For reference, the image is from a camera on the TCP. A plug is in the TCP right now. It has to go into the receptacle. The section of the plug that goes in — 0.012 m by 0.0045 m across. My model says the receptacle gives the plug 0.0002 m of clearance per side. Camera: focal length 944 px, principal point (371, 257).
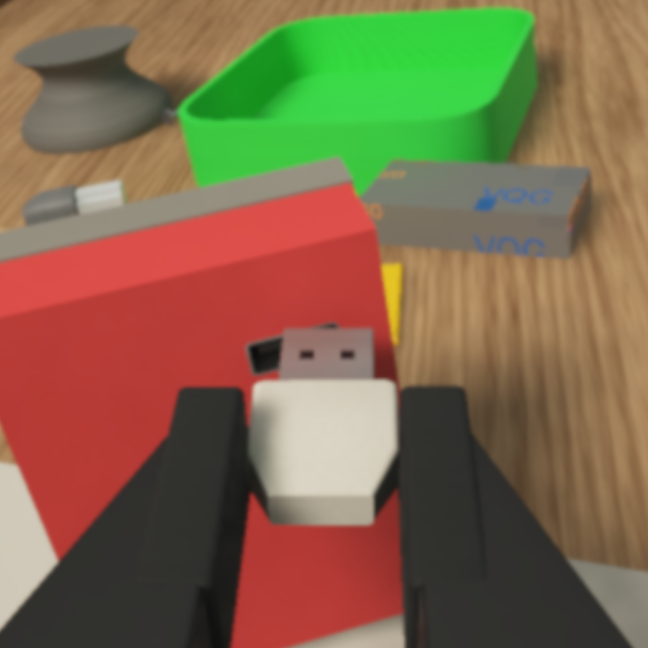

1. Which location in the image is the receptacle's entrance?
(295, 349)
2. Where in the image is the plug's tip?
(328, 340)
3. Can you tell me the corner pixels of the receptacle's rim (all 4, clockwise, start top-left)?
(247, 345), (335, 323), (341, 352), (254, 374)
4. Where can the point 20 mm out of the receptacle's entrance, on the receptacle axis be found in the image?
(323, 438)
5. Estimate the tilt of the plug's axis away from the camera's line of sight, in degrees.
39°
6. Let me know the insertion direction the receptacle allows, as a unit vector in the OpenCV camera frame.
[-0.24, -0.45, 0.86]
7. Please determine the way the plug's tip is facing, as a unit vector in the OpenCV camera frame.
[-0.01, -0.56, 0.83]
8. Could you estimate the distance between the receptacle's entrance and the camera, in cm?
13.1 cm
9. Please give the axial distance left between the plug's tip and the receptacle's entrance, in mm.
1.7 mm
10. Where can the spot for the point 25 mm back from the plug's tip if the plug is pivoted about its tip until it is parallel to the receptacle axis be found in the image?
(372, 456)
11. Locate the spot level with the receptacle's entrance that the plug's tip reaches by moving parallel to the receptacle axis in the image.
(326, 333)
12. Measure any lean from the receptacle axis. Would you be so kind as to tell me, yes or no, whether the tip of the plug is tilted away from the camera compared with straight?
No
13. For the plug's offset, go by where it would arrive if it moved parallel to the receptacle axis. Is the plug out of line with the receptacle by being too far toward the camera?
Yes
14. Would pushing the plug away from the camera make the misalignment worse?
No
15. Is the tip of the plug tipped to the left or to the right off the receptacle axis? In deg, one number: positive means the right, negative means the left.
14
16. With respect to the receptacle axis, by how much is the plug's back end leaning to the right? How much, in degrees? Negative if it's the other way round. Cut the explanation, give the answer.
-14
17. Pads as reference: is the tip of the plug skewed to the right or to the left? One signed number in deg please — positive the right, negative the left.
0
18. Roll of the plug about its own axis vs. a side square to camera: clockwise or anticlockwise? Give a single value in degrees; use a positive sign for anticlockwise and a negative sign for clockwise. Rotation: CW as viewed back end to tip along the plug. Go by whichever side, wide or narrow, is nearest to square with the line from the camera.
3
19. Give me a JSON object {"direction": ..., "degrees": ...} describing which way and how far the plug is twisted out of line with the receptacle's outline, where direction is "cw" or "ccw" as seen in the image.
{"direction": "cw", "degrees": 7}
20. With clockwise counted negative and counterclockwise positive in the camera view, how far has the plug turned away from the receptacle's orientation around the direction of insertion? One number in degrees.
-7°
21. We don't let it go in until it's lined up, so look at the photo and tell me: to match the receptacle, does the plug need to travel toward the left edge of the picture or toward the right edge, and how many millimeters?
Toward the left edge, 4.8 mm
